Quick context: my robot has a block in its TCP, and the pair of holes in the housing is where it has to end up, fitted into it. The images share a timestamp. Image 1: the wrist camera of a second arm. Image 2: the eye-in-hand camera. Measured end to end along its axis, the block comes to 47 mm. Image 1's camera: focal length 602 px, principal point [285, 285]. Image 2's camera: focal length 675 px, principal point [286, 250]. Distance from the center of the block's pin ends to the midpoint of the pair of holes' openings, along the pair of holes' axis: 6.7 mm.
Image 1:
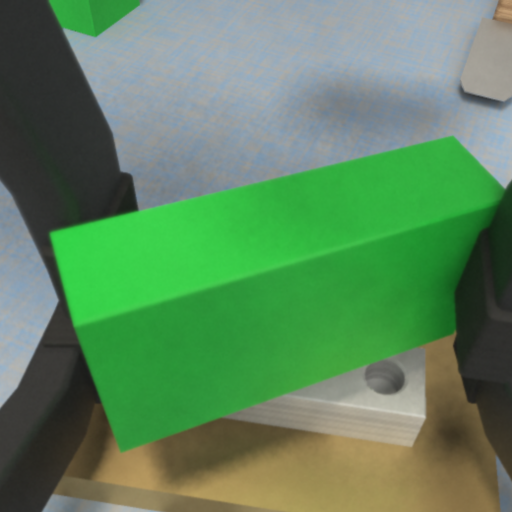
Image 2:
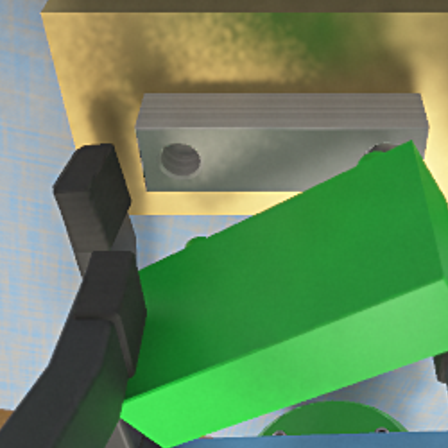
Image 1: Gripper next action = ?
Roll the block 31.6 degrees clockwise, as seen from its back end. Shift the block 8.8 mm further from the camera. Then push it straight in.
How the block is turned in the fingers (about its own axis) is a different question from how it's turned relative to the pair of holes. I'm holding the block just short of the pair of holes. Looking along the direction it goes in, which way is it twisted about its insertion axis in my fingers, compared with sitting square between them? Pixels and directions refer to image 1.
Counterclockwise
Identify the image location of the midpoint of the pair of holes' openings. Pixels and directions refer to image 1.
[282, 359]
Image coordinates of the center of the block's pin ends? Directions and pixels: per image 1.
[281, 376]
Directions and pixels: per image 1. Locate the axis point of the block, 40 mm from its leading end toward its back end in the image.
[292, 246]
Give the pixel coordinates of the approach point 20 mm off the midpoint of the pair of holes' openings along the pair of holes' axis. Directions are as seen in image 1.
[287, 306]
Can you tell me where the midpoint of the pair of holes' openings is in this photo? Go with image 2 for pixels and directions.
[282, 161]
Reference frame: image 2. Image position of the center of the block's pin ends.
[284, 209]
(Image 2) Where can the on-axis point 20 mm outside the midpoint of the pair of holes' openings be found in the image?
[281, 218]
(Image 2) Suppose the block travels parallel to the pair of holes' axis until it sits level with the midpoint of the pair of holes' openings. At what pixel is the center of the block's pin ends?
[284, 191]
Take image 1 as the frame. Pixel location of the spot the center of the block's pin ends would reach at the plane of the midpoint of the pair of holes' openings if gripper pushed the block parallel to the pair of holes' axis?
[279, 392]
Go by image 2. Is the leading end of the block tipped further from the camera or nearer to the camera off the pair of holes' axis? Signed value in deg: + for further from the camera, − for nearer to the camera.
0.0
